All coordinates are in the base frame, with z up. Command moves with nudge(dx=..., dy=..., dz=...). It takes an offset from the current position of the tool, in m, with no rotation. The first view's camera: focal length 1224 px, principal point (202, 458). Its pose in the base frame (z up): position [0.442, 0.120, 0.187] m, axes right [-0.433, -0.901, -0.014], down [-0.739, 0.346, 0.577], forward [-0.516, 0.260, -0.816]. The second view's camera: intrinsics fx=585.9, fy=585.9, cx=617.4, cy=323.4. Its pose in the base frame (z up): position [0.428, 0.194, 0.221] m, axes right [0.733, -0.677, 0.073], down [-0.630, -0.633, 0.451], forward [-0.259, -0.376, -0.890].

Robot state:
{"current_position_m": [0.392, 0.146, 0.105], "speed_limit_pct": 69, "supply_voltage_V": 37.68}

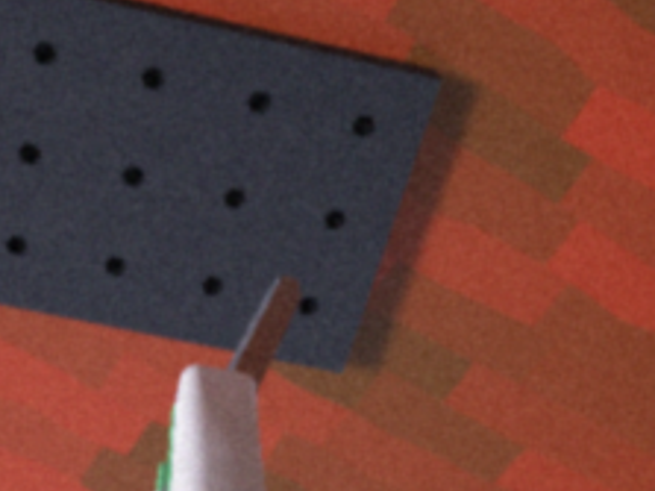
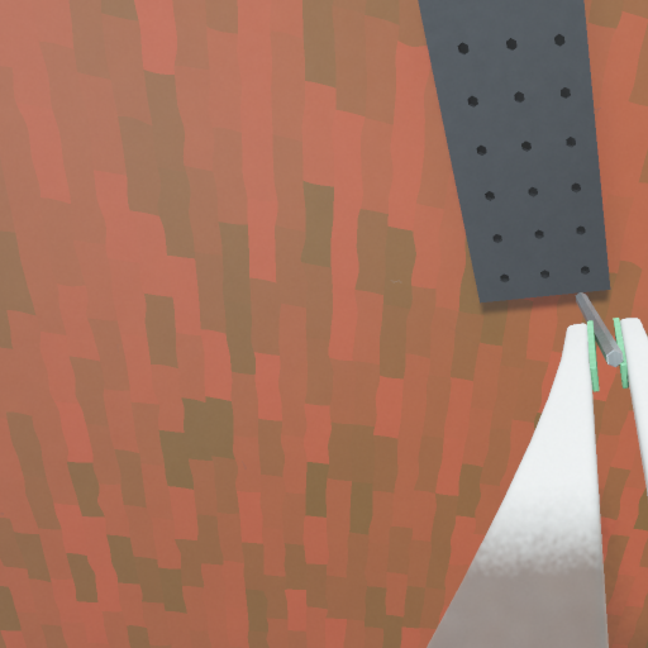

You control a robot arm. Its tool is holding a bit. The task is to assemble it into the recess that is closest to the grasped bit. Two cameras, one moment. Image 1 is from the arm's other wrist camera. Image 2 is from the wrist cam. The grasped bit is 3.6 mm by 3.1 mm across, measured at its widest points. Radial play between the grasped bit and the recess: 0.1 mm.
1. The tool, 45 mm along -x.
nudge(dx=-0.045, dy=0.000, dz=0.000)
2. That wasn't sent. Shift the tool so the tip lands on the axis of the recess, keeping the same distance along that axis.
nudge(dx=0.002, dy=0.001, dz=0.000)
